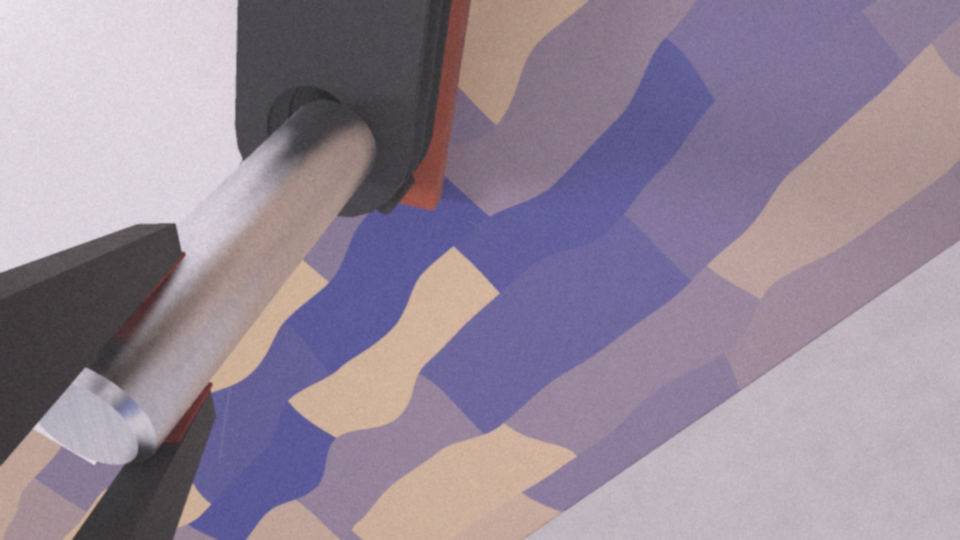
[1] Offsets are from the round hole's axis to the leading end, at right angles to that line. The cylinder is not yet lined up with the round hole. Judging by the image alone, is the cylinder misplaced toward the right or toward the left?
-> Toward the right
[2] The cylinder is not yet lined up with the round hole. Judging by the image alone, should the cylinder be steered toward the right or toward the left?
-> Toward the left
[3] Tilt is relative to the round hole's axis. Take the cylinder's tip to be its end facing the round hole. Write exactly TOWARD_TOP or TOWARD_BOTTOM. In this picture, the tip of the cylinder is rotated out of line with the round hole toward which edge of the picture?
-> TOWARD_TOP
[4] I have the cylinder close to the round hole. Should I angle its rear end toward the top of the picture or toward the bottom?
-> Top
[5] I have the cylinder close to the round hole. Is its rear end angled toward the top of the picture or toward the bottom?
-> Bottom
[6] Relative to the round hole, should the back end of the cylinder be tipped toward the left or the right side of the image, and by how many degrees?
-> Toward the right side, 5.6 degrees
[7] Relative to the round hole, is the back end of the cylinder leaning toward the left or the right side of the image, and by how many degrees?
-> Toward the left side, 5.6 degrees
